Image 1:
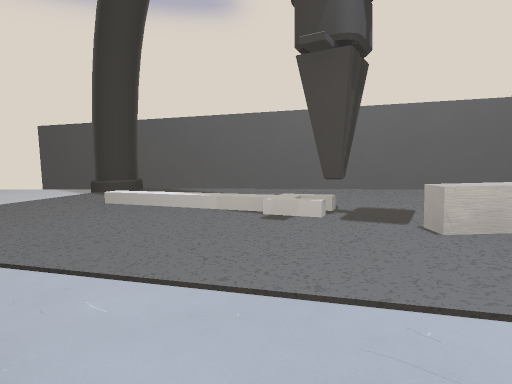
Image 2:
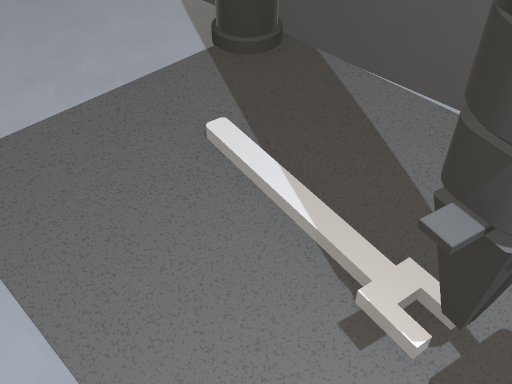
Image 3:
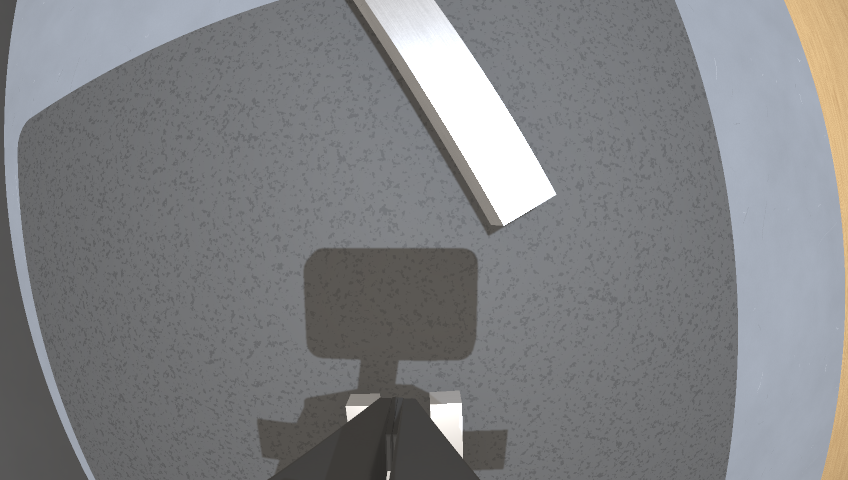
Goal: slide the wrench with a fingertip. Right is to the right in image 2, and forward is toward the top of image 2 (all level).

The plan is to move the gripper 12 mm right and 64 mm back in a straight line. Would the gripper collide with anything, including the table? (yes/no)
no
